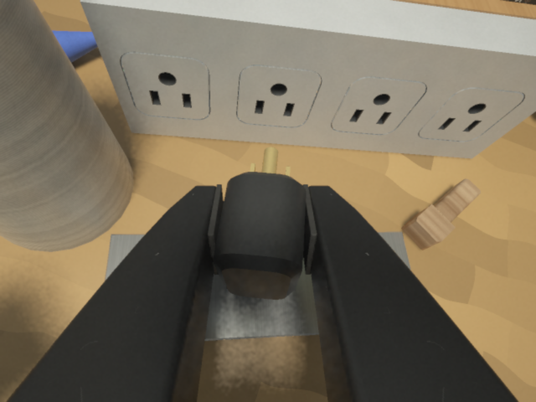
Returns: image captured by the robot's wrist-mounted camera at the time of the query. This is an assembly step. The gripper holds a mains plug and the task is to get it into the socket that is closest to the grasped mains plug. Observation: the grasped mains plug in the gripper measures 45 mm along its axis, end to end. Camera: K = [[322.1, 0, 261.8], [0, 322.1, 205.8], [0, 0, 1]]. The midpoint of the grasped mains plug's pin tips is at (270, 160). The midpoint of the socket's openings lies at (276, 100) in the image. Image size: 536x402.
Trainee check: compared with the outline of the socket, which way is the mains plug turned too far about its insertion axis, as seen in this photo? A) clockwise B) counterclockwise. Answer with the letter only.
B
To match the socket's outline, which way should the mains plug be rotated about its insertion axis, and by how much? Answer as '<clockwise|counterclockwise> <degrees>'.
clockwise 7
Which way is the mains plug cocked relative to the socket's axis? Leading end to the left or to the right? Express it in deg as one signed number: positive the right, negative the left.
+6
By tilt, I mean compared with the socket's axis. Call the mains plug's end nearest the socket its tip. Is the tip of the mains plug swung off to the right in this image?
Yes.
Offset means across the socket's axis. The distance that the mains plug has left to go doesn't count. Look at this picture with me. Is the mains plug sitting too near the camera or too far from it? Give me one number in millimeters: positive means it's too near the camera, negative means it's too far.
+5.8 mm
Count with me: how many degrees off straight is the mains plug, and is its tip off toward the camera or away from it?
5 degrees, away from the camera.
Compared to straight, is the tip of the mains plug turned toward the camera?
No
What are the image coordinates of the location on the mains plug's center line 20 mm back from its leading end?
(265, 210)
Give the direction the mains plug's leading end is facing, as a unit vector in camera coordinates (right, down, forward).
[0.11, -0.87, 0.47]
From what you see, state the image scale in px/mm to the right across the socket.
2.4
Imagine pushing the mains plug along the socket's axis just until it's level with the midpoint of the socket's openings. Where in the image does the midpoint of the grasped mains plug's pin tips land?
(270, 90)
